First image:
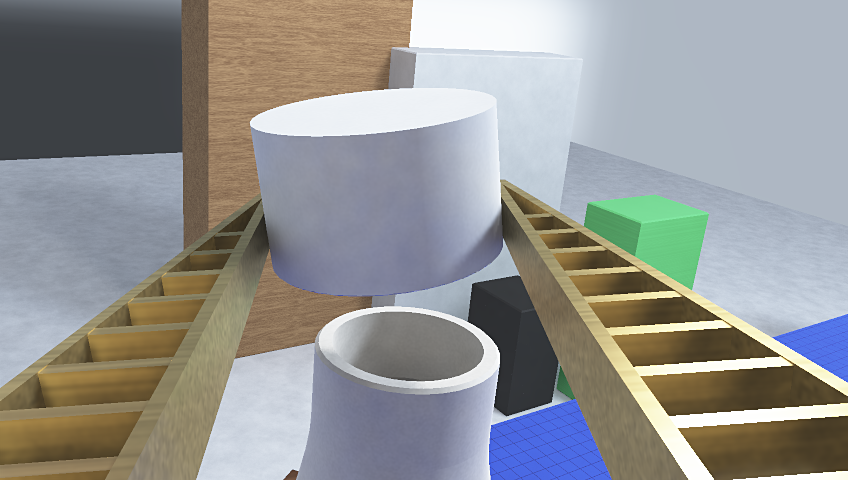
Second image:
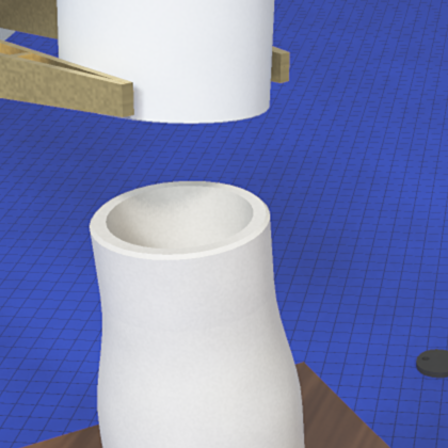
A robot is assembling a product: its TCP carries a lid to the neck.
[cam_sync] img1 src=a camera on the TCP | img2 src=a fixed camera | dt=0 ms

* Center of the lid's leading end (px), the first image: (388, 249)
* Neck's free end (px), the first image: (408, 343)
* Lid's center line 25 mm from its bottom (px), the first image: (375, 128)
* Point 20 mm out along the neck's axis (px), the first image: (416, 259)
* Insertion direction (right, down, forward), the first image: [-0.09, 0.94, 0.32]
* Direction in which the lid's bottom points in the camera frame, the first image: [0.08, 0.94, 0.34]
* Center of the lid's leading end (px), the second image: (166, 99)
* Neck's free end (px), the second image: (180, 215)
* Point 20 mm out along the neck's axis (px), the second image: (171, 133)
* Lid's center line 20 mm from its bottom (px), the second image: (167, 7)
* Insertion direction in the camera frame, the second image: [0.00, 0.83, 0.56]
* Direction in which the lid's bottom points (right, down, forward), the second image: [-0.09, 0.89, 0.44]
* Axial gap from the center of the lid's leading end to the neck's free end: 24.5 mm
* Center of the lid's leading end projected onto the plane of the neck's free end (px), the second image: (177, 198)
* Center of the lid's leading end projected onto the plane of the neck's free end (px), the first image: (379, 357)
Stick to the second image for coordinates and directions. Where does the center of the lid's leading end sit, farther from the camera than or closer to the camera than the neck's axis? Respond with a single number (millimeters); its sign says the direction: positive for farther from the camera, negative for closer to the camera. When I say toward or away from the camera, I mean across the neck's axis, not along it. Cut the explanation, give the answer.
9.8
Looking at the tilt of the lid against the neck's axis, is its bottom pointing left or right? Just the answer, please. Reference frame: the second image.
Left
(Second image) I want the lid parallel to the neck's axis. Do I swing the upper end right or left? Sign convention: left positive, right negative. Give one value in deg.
7
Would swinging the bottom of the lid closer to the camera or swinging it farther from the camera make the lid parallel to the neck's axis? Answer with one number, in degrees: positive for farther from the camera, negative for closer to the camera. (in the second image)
7
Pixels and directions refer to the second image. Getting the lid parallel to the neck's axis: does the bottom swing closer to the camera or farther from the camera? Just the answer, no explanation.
Farther
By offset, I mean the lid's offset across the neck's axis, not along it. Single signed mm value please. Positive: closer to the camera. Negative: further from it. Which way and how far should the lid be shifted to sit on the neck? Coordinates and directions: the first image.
-7.8
